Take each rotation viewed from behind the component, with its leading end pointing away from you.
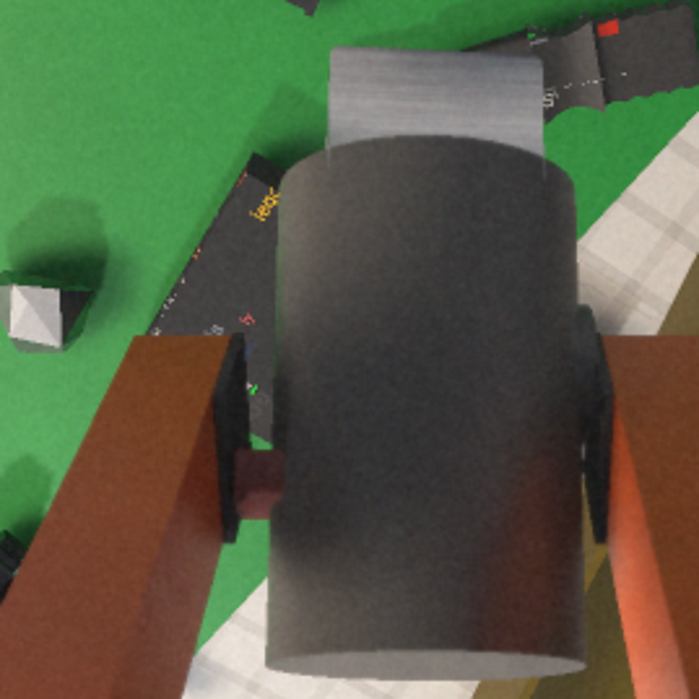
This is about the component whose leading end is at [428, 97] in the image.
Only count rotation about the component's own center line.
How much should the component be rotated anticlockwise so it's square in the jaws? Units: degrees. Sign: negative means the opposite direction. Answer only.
+5

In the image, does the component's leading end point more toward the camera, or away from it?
Away

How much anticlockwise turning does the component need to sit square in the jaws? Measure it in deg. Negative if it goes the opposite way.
+5
